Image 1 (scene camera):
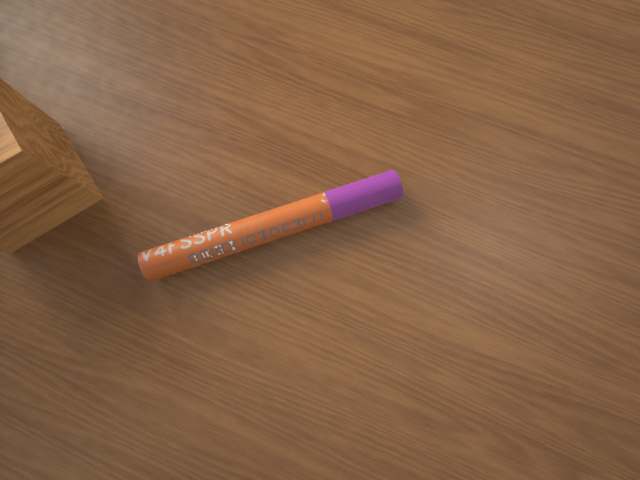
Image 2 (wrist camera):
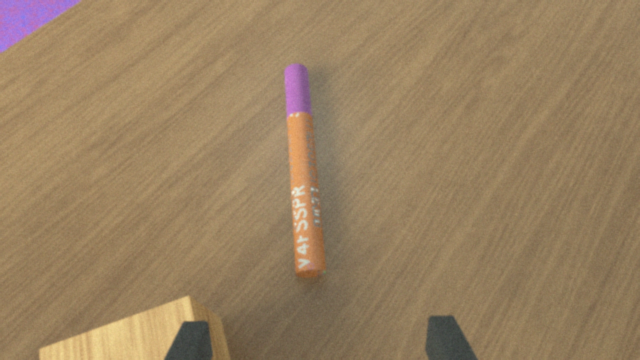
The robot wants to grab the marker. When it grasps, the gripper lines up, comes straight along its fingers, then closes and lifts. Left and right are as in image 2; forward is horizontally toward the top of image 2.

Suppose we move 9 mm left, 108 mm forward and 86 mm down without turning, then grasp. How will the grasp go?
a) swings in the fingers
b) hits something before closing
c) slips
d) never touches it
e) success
e
